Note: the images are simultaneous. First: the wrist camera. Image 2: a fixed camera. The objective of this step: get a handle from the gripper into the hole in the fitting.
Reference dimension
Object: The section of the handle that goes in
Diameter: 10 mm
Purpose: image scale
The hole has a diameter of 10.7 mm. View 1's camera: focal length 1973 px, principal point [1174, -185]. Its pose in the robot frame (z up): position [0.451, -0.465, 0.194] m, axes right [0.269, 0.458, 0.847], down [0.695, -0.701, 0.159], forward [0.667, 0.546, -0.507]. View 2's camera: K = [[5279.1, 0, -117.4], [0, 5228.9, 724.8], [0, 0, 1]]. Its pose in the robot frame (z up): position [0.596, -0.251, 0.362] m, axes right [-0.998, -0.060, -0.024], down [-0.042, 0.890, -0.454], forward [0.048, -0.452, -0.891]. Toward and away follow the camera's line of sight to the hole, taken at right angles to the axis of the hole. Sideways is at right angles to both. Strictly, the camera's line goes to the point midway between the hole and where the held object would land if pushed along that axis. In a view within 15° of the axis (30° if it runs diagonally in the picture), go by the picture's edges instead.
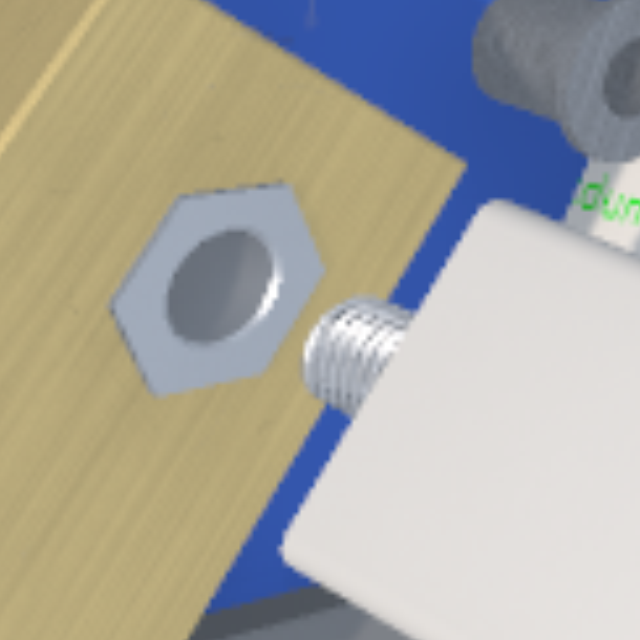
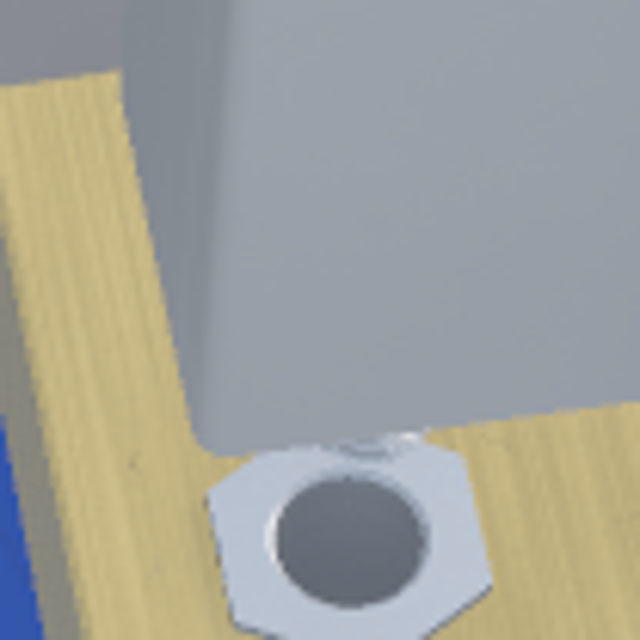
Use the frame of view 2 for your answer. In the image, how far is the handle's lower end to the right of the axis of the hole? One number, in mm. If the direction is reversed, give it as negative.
+0.1
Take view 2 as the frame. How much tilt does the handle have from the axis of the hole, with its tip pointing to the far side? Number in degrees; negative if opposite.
-1
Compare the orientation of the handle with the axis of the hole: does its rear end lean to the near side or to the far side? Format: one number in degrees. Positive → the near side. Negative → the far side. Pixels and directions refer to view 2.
-1
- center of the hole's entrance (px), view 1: [224, 288]
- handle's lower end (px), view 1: [348, 347]
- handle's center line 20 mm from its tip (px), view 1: [495, 420]
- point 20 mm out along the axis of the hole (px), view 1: [360, 351]
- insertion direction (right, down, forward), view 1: [-0.85, -0.16, 0.51]
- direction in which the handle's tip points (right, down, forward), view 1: [-0.84, -0.16, 0.52]
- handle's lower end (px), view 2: [365, 404]
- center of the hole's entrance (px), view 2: [349, 537]
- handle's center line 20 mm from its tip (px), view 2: [386, 245]
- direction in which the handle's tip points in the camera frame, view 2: [0.01, 0.47, 0.88]
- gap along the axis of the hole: 18.6 mm
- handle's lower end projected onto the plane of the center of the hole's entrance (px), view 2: [350, 535]
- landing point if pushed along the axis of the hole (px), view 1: [222, 289]
